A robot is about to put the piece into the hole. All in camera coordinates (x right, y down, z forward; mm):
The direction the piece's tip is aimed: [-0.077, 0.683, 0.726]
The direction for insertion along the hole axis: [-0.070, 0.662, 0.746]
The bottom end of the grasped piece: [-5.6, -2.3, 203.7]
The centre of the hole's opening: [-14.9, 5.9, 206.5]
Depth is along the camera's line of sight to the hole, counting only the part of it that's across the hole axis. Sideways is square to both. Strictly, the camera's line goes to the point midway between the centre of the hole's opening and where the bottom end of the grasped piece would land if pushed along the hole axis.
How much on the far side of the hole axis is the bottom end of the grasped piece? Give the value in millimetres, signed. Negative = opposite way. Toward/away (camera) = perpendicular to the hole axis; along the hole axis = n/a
4.3

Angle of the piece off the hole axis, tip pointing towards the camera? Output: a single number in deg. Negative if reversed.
2

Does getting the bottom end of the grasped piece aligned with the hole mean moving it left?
Yes

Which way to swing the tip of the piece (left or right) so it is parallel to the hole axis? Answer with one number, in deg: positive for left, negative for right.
0
